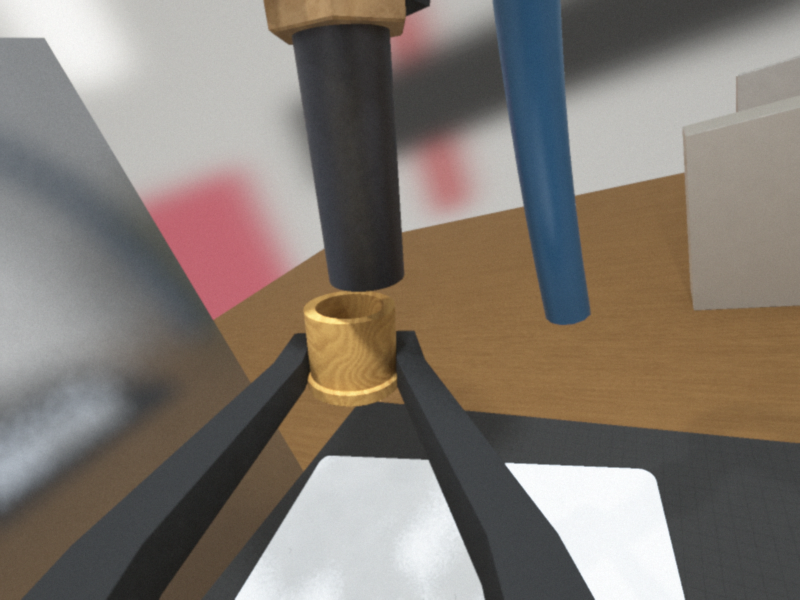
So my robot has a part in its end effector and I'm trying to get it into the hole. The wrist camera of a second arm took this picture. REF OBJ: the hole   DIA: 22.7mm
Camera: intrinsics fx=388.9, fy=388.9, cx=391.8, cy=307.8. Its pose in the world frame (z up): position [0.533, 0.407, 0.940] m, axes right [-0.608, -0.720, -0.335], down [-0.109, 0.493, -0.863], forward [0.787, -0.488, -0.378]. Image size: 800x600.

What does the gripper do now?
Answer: Tilt the part's back end 3 degrees right and 5 degrees away from the camera, pivoting on its tip. Shift the part 6 mm left and 9 mm away from the camera. Then push it straight in.
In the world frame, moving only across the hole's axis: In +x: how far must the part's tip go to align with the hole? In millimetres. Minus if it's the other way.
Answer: 11
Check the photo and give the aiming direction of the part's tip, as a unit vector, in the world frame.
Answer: [0.21, 0.17, -0.96]
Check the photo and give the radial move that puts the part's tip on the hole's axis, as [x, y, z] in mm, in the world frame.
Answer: [10.8, -0.5, 1.9]
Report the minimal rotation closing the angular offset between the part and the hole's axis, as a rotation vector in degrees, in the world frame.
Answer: [5, 2, 1]
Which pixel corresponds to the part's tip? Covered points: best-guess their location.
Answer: (367, 276)
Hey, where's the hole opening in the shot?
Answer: (349, 305)
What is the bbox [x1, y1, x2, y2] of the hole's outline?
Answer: [315, 294, 383, 319]
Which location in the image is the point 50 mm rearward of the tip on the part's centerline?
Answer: (346, 83)
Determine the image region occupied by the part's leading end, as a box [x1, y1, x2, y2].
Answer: [329, 263, 404, 292]
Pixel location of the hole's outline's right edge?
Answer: (383, 303)
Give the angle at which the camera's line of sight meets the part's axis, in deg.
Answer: 68 degrees
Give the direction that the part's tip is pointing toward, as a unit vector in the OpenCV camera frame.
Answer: [0.07, 0.89, 0.45]
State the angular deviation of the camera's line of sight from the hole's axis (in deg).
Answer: 69 degrees
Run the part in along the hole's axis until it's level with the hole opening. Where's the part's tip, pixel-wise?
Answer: (368, 315)
